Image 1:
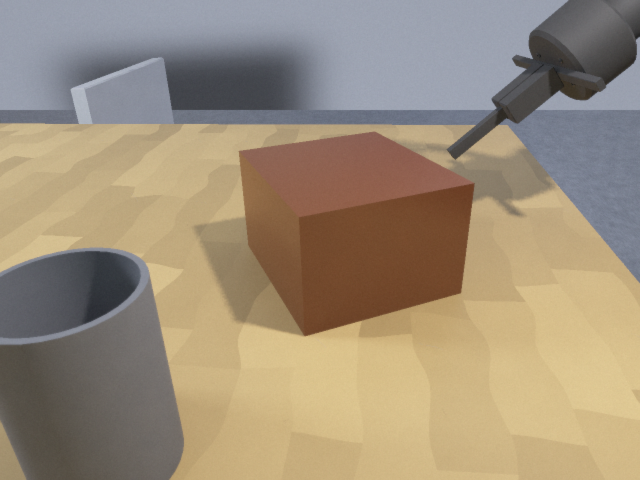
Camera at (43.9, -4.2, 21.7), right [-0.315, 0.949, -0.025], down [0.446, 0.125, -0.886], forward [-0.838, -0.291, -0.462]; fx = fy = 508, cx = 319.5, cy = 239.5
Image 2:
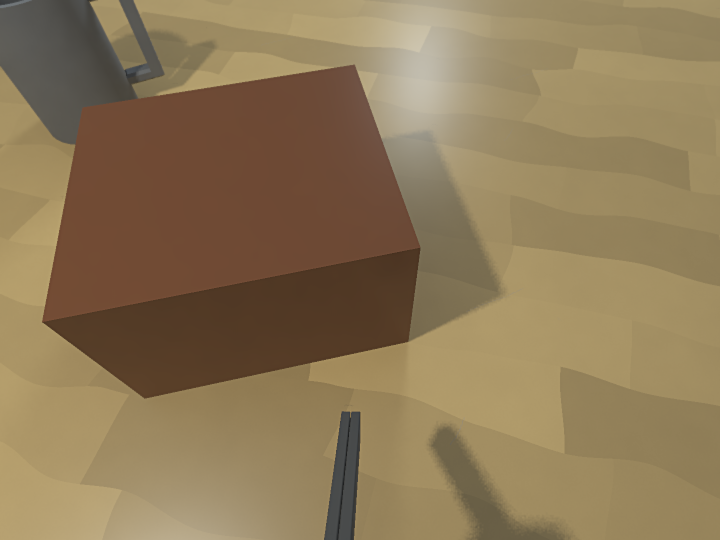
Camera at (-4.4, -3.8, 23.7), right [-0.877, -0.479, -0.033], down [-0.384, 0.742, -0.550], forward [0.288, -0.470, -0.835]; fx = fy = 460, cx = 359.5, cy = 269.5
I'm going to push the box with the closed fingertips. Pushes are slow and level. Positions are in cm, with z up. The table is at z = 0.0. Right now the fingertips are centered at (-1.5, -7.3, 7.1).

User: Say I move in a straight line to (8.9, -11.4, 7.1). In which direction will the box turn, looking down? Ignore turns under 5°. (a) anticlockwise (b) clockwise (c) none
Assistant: b
